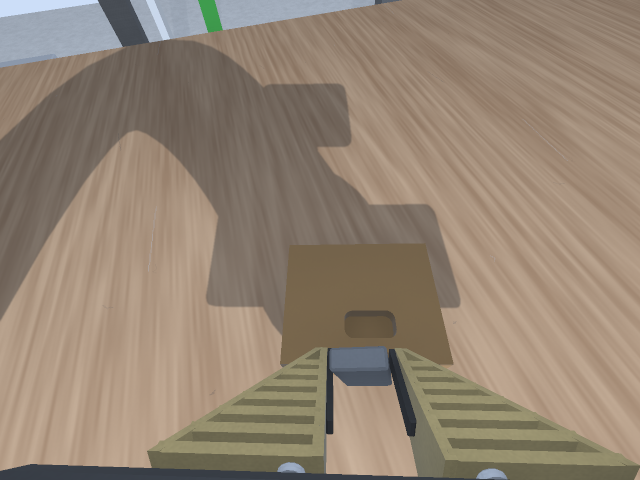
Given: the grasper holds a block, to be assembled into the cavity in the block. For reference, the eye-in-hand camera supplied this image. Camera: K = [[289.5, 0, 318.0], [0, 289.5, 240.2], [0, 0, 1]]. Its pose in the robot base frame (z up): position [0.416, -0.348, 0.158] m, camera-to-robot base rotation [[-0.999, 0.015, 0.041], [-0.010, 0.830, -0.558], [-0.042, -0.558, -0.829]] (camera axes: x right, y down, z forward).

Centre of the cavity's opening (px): (370, 323)
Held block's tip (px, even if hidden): (368, 376)
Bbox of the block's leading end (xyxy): [347, 368, 389, 384]
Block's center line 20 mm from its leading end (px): (362, 365)
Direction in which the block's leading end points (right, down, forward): [0.24, 0.55, 0.80]
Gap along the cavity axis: 8.7 mm
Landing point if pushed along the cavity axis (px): (365, 379)
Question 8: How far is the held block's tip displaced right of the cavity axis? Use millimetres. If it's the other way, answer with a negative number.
-4.0
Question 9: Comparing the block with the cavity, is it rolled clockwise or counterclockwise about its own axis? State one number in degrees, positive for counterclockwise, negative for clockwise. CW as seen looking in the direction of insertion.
-1
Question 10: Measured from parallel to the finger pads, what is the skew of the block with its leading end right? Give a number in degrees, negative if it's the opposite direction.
+11
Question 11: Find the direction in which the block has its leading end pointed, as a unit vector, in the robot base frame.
[-0.20, 0.00, -0.98]
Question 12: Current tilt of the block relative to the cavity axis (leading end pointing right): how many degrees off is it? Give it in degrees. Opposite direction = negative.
+11
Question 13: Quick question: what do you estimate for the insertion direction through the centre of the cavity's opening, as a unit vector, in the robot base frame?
[0.00, 0.00, -1.00]
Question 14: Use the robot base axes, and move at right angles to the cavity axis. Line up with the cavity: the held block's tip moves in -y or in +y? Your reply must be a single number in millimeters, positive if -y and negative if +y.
+23.1
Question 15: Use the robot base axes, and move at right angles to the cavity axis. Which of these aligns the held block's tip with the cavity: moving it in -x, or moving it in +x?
-x
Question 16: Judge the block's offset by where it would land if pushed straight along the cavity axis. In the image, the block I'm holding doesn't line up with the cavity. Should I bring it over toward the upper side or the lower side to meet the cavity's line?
upper
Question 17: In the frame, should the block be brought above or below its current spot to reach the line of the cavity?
Above
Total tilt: 11 degrees
